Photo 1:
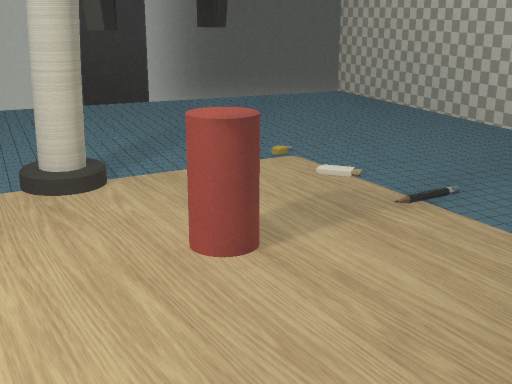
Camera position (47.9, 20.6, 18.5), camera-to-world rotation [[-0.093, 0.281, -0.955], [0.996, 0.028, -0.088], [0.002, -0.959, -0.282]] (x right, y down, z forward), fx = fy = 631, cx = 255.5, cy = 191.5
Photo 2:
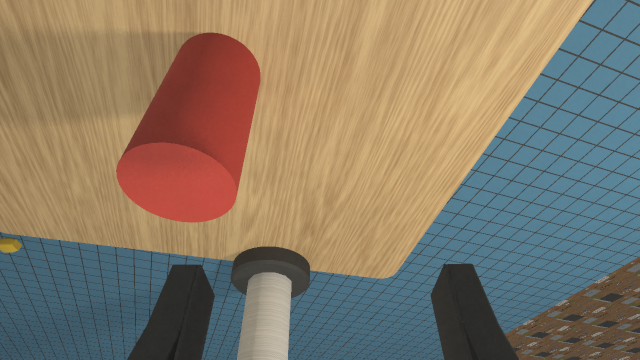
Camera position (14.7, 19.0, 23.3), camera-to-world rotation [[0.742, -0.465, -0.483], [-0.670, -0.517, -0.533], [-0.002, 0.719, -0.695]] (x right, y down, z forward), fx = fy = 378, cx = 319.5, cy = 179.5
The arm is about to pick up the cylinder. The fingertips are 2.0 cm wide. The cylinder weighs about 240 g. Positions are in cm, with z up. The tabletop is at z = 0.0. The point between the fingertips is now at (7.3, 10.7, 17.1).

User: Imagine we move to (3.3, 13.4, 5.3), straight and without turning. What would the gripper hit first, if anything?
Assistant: The cylinder

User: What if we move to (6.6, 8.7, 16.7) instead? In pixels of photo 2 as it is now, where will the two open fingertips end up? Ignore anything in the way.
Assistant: (243, 296) and (443, 296)

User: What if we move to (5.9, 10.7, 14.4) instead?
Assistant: (201, 231) and (389, 230)

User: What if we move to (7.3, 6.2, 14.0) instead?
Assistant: (305, 254) and (472, 254)

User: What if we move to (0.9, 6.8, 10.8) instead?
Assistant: (221, 244) and (349, 243)

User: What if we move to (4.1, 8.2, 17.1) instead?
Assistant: (211, 330) and (396, 330)

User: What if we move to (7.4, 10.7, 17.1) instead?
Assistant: (210, 279) and (439, 279)

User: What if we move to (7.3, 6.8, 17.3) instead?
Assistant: (294, 322) and (489, 322)

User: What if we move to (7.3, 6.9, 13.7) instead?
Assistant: (295, 243) and (463, 242)
